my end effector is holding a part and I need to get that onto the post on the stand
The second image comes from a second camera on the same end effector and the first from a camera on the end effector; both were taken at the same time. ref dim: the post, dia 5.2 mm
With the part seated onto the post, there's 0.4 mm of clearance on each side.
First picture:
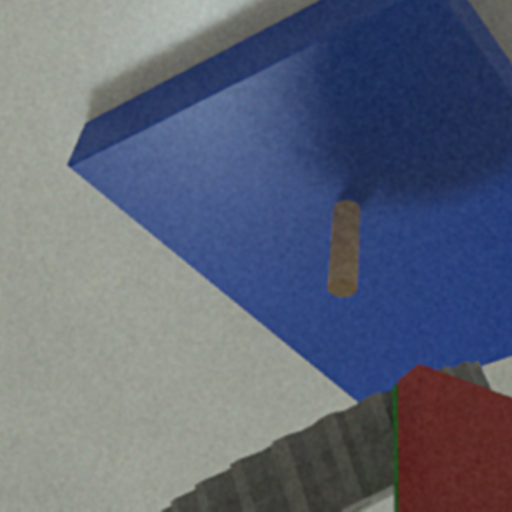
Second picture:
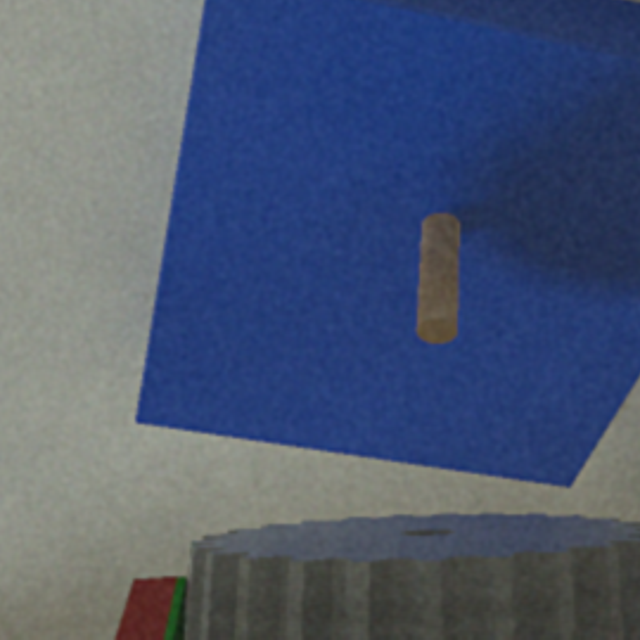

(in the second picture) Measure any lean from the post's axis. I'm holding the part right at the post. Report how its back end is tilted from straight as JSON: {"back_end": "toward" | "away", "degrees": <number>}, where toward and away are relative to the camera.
{"back_end": "away", "degrees": 31}

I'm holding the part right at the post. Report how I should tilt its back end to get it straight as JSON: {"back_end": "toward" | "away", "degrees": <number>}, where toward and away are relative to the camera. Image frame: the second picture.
{"back_end": "toward", "degrees": 31}

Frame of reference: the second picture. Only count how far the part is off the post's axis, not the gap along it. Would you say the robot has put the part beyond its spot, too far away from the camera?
No

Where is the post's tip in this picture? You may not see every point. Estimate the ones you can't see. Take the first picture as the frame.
(342, 288)

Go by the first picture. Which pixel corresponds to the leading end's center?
(328, 438)

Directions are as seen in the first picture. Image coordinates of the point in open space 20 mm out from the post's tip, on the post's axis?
(336, 403)

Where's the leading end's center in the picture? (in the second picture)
(427, 532)

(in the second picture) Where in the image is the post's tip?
(437, 331)

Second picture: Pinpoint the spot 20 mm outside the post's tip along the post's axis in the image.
(431, 487)

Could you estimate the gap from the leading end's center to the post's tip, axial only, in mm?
25.4

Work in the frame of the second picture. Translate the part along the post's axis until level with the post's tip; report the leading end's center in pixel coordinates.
(435, 326)

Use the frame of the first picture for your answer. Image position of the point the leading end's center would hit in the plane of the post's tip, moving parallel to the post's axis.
(337, 286)

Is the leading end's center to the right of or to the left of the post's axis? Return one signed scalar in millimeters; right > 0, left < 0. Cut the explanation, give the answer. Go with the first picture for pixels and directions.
-0.9

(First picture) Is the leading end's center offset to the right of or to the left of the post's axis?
left
